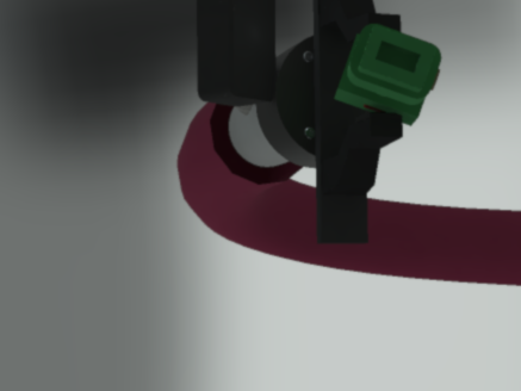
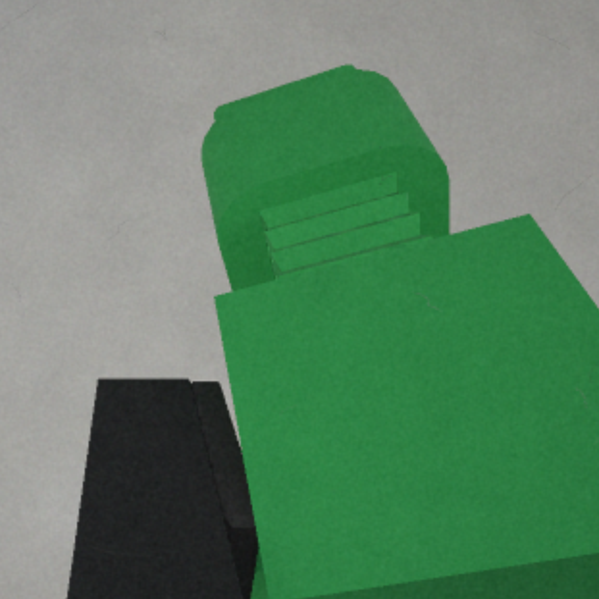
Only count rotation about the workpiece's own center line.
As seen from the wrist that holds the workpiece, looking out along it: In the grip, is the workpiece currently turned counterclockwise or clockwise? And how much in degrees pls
counterclockwise, 20°
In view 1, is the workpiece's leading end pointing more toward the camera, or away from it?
toward
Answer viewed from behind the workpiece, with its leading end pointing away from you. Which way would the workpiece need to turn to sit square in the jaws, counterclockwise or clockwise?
clockwise
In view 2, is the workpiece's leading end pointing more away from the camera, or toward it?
away
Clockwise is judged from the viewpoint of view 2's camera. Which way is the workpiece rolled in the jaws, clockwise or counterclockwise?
counterclockwise
